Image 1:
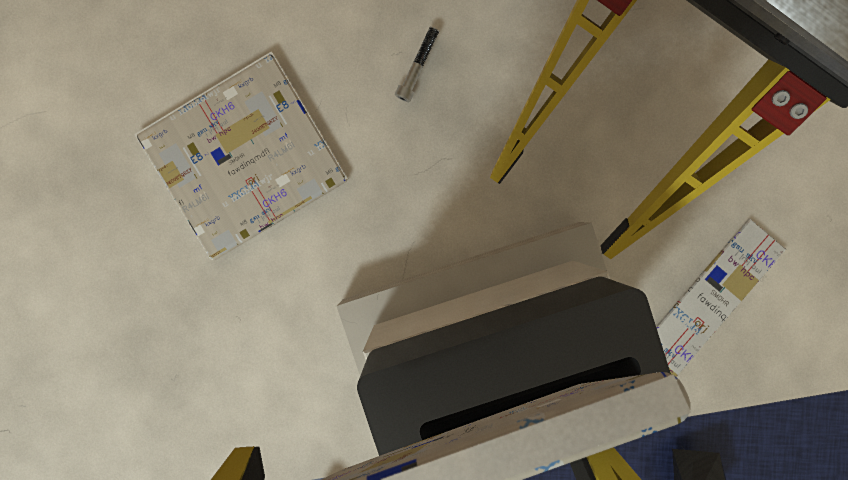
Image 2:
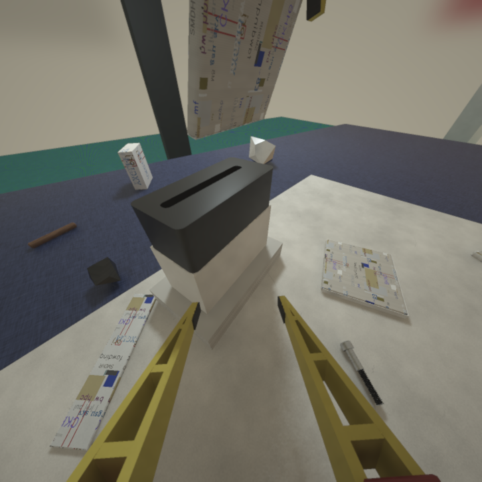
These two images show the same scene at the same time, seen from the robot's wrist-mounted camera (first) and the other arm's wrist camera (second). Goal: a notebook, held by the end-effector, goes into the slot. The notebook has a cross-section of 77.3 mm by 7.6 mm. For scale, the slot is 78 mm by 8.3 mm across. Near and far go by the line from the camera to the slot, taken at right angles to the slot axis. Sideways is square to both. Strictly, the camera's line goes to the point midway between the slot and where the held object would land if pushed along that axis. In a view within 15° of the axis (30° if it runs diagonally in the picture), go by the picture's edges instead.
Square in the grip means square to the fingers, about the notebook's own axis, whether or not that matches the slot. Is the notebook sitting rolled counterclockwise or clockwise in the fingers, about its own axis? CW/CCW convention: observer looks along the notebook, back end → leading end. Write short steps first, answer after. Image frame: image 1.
Across its leading end, its midline runs from x=461, y=430 to x=468, y=449
Square in the fingers, that would run from x=464, y=429 to x=466, y=450
So it's rolled about 15° counterclockwise
Answer: Counterclockwise
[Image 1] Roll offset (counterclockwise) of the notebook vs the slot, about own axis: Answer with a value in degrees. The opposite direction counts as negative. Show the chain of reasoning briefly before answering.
Across its leading end, its midline runs from x=461, y=430 to x=468, y=449
Matched to the slot, that would run from x=462, y=429 to x=468, y=449
So it's rolled about 2° counterclockwise
Answer: 2
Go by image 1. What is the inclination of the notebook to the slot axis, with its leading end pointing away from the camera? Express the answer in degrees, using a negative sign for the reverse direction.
19
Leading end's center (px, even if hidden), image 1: x=465, y=439
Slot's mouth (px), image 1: x=530, y=401
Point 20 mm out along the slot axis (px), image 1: x=542, y=422
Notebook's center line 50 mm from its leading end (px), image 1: x=453, y=457
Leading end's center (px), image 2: x=233, y=125
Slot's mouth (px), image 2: x=207, y=182
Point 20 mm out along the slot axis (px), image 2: x=203, y=152
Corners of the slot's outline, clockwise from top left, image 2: x=158, y=204, x=235, y=165, x=243, y=167, x=167, y=208
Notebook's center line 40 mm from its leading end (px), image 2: x=252, y=32
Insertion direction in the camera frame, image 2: [0.02, 0.73, 0.69]
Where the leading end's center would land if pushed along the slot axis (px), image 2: x=235, y=174
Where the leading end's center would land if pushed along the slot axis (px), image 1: x=458, y=403
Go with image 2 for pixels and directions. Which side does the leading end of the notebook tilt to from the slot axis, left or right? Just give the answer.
Left
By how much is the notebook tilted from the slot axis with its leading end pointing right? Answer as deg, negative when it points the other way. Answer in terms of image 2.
-15
